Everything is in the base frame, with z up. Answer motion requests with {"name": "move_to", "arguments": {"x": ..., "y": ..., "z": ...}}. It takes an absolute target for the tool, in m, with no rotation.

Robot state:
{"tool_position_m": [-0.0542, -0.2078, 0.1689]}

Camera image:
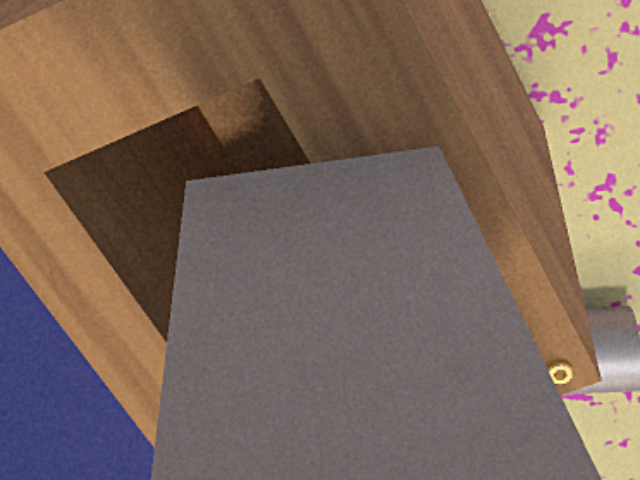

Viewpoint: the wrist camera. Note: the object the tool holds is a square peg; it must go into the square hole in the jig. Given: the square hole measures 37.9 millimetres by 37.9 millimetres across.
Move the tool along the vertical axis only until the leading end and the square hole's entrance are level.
{"name": "move_to", "arguments": {"x": -0.0542, "y": -0.2078, "z": 0.1623}}
